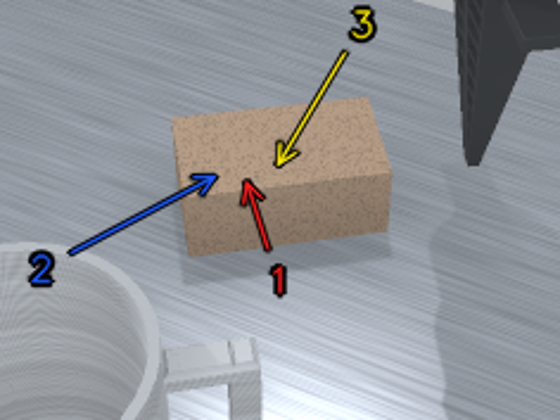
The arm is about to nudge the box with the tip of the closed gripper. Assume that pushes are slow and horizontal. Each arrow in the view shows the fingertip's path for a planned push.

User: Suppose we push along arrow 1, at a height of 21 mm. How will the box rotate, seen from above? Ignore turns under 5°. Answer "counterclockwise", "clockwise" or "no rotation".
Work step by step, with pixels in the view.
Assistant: The push goes from (267, 248) to (247, 182).
In the view, it goes mostly up.
The center of mass is at (280, 175). Projected to the push's height, it's at (280, 167).
The push's line passes left of the center of mass.
Pushing up, left of the center of mass, turns it clockwise.
Answer: clockwise
